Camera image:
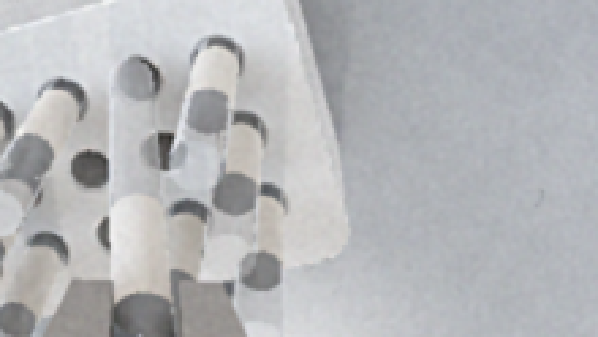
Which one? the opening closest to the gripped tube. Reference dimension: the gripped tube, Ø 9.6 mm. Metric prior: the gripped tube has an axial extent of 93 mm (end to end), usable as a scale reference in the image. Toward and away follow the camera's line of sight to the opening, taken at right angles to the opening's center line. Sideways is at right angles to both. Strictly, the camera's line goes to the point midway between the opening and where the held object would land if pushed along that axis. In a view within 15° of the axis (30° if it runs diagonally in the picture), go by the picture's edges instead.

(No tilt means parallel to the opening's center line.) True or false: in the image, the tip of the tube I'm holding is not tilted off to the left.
False
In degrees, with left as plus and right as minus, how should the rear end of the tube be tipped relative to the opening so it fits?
+13.6°
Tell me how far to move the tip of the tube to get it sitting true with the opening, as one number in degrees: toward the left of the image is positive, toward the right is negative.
-13.6°
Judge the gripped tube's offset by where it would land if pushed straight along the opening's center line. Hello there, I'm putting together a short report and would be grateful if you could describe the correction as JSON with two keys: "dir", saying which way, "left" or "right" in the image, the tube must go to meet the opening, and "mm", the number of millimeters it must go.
{"dir": "right", "mm": 2.2}
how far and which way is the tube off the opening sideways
2.2 mm left
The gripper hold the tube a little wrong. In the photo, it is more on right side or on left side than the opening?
Left side
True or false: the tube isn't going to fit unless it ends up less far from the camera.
False
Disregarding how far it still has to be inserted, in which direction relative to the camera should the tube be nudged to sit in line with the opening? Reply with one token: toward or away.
away
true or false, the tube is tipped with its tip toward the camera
true
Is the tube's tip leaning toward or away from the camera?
It's leaning toward the camera.
